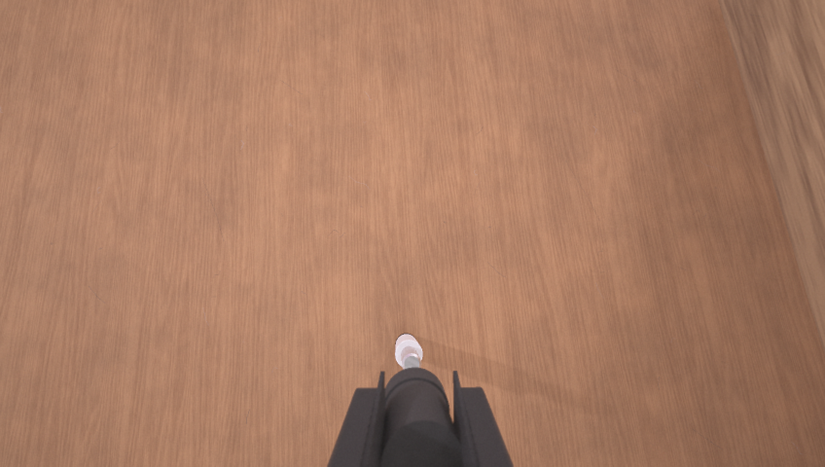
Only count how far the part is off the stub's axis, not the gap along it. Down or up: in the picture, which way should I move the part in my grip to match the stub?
up
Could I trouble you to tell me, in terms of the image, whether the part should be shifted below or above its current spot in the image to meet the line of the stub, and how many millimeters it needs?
Above, 1.1 mm
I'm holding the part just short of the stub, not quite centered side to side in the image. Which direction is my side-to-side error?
Leftward.
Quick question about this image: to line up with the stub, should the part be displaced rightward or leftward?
It should be displaced rightward.
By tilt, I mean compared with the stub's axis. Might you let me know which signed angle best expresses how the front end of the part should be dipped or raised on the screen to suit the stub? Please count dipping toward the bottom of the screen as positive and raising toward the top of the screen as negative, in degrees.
+9°
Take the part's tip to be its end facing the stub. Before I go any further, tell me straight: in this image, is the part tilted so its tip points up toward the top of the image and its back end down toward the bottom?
Yes
